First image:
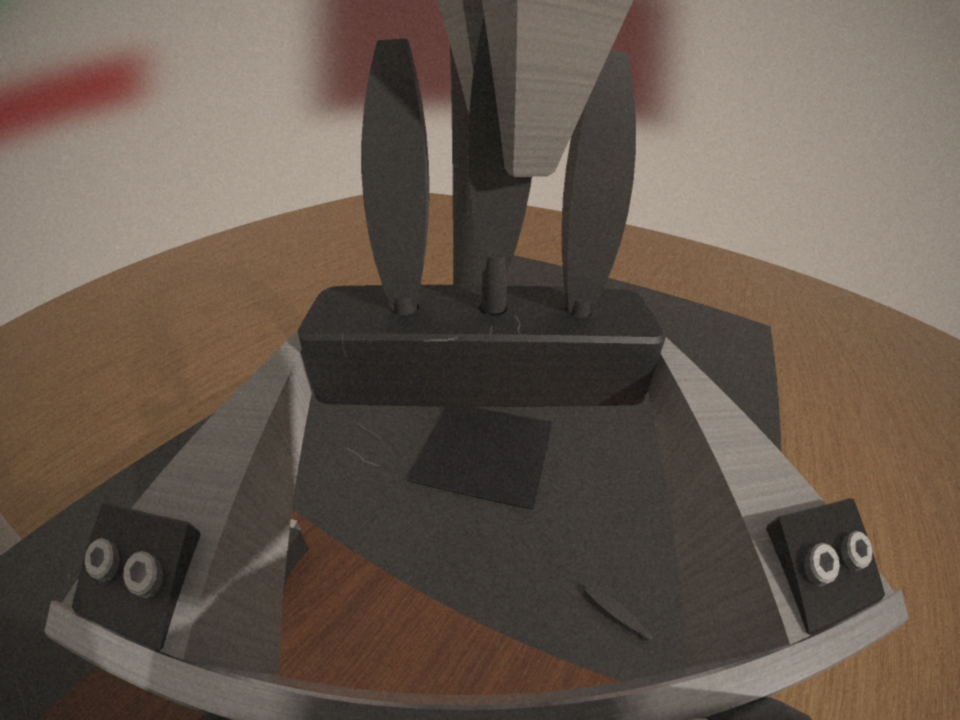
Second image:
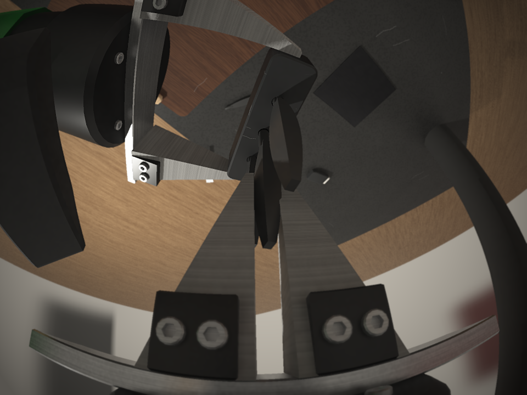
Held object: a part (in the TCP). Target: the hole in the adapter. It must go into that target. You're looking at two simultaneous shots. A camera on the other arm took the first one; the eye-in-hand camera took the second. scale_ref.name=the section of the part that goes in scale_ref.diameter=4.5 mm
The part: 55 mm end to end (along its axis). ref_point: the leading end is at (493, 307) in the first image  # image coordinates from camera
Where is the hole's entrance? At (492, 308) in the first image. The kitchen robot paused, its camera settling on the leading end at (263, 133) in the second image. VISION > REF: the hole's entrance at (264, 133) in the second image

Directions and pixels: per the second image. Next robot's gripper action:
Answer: It's lined up and straight, so push it straight in.
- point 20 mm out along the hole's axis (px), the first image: (497, 203)
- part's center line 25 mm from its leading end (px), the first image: (499, 173)
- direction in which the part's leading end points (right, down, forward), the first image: [-0.03, 0.79, 0.61]
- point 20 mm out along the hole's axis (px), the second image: (265, 162)
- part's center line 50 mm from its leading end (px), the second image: (268, 231)
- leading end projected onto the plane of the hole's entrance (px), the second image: (263, 133)
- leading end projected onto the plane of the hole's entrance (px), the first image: (493, 308)

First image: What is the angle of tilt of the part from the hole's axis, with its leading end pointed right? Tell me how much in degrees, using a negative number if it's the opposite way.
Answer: 0
